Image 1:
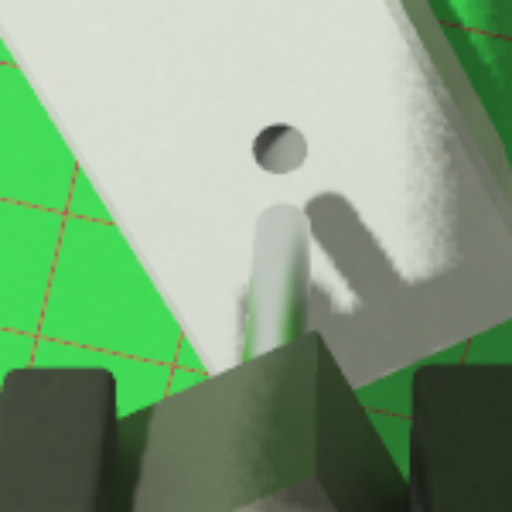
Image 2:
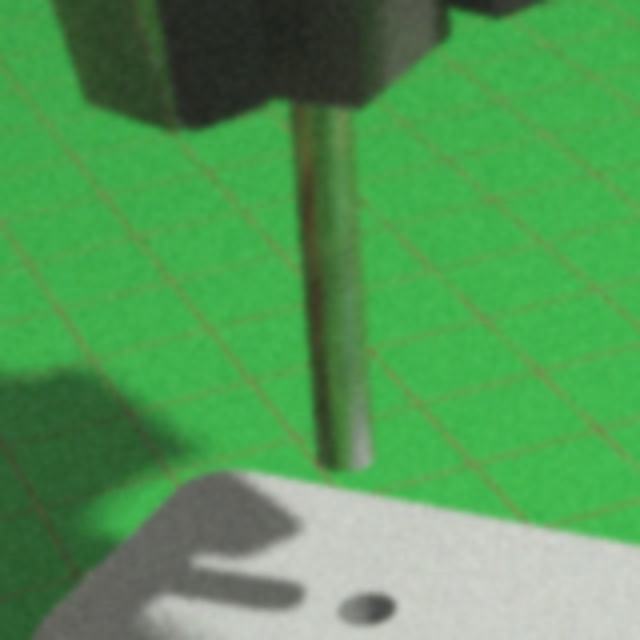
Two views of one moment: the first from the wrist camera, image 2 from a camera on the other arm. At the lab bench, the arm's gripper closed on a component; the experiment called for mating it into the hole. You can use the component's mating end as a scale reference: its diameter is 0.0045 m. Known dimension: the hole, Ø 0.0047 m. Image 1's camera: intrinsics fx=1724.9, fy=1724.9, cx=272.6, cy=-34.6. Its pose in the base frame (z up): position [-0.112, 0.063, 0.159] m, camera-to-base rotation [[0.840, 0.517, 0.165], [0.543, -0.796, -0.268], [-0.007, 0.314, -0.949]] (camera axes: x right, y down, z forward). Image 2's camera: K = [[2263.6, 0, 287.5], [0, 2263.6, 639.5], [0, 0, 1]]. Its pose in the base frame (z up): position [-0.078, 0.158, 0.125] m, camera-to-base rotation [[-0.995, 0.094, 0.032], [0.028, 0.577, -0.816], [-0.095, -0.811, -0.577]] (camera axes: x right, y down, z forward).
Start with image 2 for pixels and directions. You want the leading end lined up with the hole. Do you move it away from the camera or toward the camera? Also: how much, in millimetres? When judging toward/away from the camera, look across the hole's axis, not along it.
toward, 0.3 mm
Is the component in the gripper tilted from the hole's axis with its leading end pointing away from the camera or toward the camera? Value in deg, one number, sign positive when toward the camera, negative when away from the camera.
1
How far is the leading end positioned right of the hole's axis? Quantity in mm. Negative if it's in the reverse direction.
-0.5
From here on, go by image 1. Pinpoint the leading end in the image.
[282, 229]
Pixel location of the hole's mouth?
[280, 149]
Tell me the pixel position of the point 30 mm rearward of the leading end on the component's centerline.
[270, 452]
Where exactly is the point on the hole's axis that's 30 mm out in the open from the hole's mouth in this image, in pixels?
[279, 330]
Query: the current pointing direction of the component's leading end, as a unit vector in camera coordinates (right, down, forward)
[0.03, -0.32, 0.95]
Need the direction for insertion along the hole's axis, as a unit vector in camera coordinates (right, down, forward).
[0.01, -0.31, 0.95]
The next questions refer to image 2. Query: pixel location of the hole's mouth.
[366, 608]
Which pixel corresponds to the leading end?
[345, 457]
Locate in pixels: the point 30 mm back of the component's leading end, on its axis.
[318, 72]
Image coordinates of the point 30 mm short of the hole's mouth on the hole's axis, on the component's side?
[334, 261]
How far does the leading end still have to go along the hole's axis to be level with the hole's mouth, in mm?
13.7 mm
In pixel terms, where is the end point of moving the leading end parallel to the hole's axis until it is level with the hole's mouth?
[359, 606]
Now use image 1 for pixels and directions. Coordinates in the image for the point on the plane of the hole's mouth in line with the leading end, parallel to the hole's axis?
[283, 155]
